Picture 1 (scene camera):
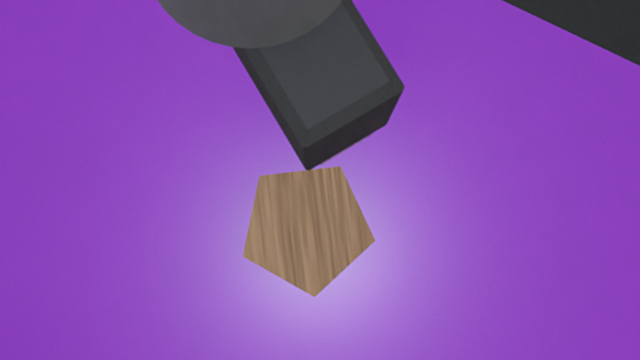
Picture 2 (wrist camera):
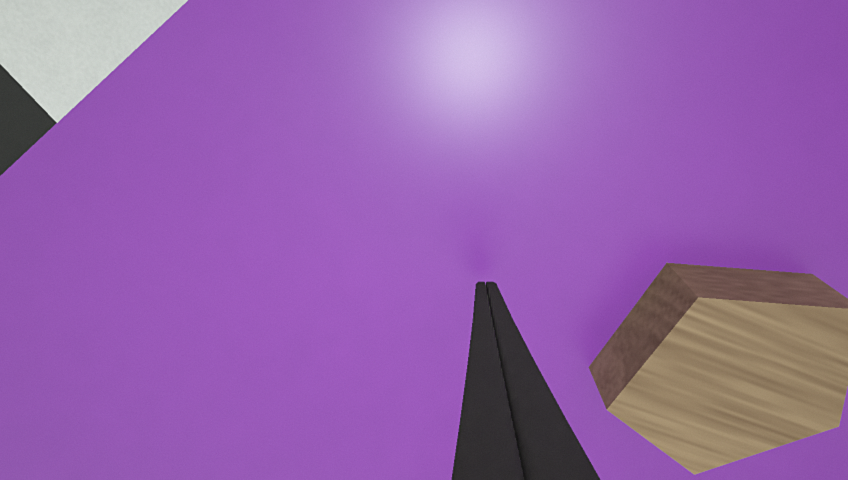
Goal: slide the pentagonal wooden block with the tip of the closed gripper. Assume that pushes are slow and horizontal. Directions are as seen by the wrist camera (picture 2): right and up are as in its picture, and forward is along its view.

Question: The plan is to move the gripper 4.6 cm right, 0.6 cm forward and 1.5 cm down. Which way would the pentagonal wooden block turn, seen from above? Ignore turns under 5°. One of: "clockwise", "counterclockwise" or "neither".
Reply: neither

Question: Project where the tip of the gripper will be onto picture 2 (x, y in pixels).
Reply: (674, 347)

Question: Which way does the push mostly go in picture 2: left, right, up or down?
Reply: right

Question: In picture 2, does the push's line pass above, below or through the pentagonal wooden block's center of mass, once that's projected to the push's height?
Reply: Through it
